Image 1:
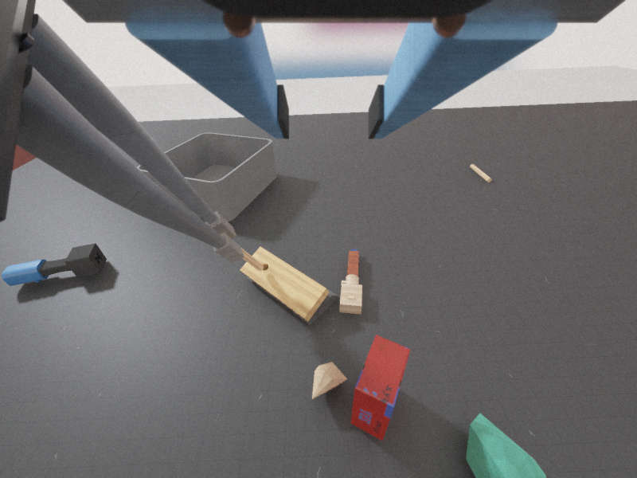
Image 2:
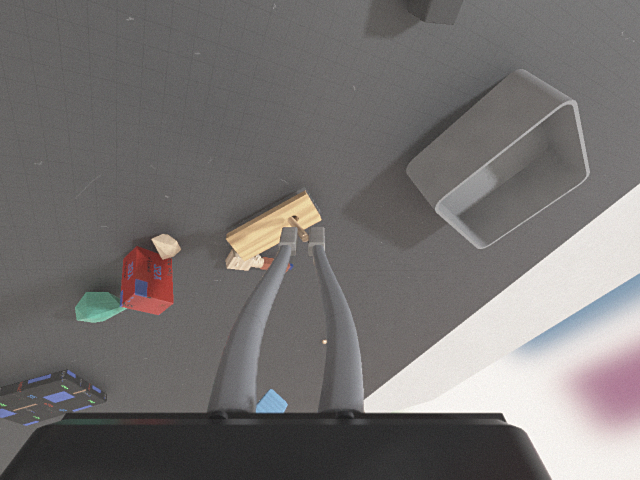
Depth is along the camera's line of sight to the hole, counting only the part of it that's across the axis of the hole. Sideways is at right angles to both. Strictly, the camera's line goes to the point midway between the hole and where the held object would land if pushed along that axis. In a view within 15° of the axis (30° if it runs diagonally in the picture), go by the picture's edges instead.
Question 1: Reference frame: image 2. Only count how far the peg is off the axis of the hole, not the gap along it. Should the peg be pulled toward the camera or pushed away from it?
pushed

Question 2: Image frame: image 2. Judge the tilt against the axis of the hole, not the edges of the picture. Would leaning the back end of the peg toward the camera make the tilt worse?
Yes

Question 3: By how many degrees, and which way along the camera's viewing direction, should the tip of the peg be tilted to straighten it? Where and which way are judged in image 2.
8.8° toward the camera

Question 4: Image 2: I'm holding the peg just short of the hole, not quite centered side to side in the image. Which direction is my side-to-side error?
Leftward.

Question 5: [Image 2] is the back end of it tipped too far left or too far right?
right

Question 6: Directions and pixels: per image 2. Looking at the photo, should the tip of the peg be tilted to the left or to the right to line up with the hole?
To the right.
